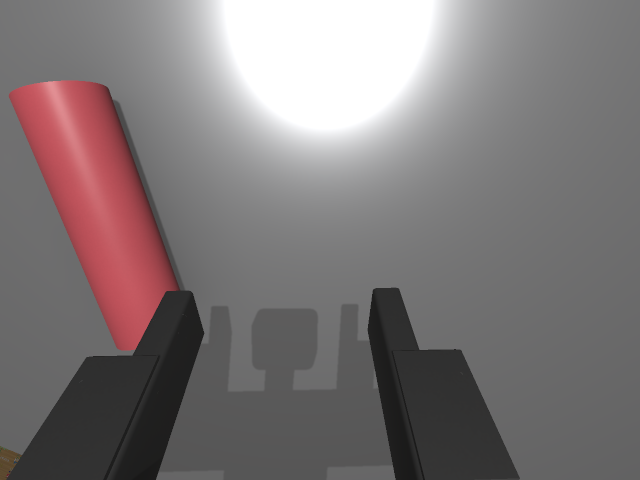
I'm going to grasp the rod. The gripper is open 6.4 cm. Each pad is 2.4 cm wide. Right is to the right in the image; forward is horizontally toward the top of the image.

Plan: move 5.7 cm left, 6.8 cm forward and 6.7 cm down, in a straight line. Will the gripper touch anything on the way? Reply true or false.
true

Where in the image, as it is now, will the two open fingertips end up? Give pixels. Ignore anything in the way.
(118, 133) and (242, 133)

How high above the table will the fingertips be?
1.0 cm

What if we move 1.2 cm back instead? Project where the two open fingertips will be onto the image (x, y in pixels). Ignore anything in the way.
(201, 341) and (368, 338)

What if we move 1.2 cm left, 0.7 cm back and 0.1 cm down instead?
(171, 329) and (338, 327)

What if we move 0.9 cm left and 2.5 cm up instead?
(141, 353) and (356, 349)

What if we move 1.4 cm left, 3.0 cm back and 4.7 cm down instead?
(206, 324) and (326, 322)
